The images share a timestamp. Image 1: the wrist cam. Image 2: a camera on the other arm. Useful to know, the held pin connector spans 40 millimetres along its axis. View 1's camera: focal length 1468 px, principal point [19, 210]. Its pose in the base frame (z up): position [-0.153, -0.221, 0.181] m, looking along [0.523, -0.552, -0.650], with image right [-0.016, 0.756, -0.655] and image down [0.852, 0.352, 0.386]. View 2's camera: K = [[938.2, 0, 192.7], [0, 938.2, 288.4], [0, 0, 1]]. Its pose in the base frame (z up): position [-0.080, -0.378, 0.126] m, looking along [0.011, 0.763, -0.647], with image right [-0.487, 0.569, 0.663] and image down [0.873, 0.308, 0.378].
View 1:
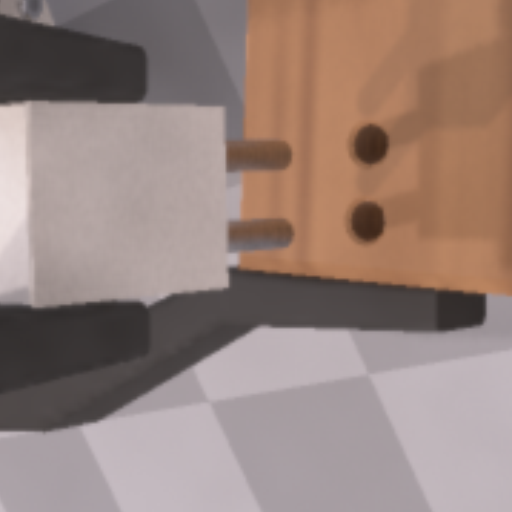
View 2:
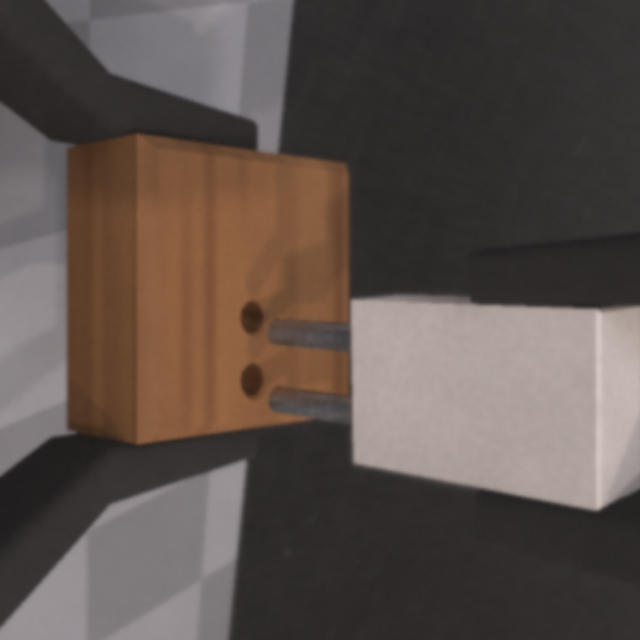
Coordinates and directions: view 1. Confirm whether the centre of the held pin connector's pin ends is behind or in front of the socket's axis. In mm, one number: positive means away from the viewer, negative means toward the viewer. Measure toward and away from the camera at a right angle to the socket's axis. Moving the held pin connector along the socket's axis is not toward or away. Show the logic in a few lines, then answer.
View 1: tip at [280, 194], socket at [366, 182]
View 2: tip at [276, 365], socket at [254, 348]
Let g be the gap along the axis, d the offset away from view 1's camera, and s the offset downward in view 1
s ≈ 1.2 mm
In view 1 it looks 8.6 mm out along the axis: 0.56 g + 0.83 d - 0.01 s = 8.6
In view 2 it looks 2.7 mm out along the axis: 0.72 g - 0.69 d + 0.08 s = 2.7
Solving: g = 8.2 mm, d = 4.8 mm
=> 4.8
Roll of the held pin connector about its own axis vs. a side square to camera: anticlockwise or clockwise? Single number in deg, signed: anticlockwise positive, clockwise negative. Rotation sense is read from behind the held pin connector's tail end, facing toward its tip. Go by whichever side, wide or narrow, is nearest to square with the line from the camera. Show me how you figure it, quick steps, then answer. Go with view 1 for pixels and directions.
Across its tip, its midline runs from [279, 140] to [281, 247]
Square to the camera, that would run from [278, 140] to [282, 247]
So it's rolled about 1° clockwise
=> -1
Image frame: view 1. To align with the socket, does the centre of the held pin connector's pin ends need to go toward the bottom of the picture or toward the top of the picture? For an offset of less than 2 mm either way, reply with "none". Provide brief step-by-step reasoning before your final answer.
Tip at [280, 194], socket at [366, 182]
Gap along the axis ≈ 8.2 mm
Pushed straight in, it lands at [328, 194]
Its miss has a component of 11.9 px toward the bottom of the picture
Scale that way ≈ 9.5 px/mm
Offset = 11.9 / 9.5 = 1.3 mm
=> none
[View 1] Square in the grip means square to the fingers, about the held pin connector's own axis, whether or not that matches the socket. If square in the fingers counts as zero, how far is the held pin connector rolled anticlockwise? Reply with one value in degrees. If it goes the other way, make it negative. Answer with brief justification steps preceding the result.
Across its tip, its midline runs from [279, 140] to [281, 247]
Square in the fingers, that would run from [279, 140] to [281, 247]
So it's rolled about 0°
=> 0
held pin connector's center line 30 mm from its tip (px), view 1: [77, 201]
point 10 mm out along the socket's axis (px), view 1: [309, 182]
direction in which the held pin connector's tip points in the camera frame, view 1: [0.73, -0.03, 0.68]
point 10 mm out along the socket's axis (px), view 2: [314, 352]
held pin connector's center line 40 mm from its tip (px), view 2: [620, 403]
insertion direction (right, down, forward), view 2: [-0.67, 0.00, 0.74]
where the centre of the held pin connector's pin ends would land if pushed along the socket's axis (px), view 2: [227, 361]
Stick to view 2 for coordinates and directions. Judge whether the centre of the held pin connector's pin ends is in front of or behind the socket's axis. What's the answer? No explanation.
in front
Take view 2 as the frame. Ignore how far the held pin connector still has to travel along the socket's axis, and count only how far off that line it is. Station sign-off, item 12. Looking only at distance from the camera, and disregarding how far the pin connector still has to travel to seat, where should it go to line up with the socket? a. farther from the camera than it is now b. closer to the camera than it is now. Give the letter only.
a
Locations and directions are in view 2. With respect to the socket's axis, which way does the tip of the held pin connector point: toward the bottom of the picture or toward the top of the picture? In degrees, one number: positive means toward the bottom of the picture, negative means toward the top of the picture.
-1
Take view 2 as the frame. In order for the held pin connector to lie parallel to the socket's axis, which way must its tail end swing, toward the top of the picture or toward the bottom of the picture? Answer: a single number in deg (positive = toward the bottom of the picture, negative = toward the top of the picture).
-1
